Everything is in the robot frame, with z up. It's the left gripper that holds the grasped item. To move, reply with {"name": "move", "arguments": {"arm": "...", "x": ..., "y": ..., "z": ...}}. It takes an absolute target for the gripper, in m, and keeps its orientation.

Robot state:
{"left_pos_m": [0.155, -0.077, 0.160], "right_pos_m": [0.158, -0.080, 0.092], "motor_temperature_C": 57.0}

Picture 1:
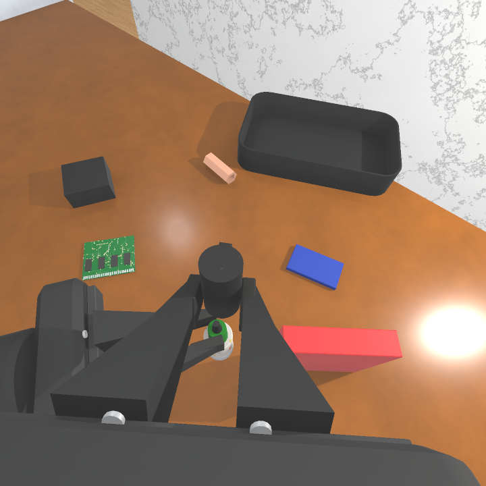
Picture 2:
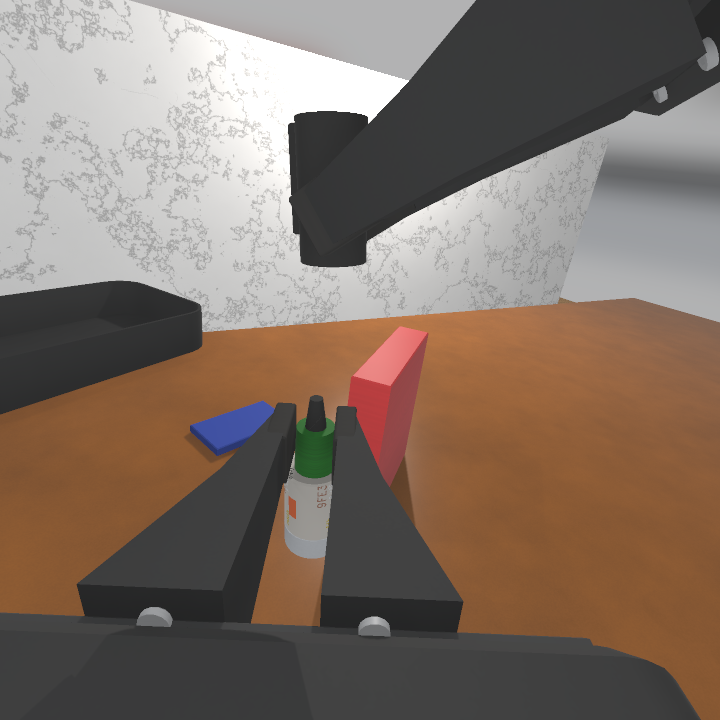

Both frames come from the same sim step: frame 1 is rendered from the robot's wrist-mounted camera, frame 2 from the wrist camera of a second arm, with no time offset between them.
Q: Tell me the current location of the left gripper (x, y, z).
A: [0.155, -0.077, 0.160]

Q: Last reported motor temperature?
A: 57.0 C
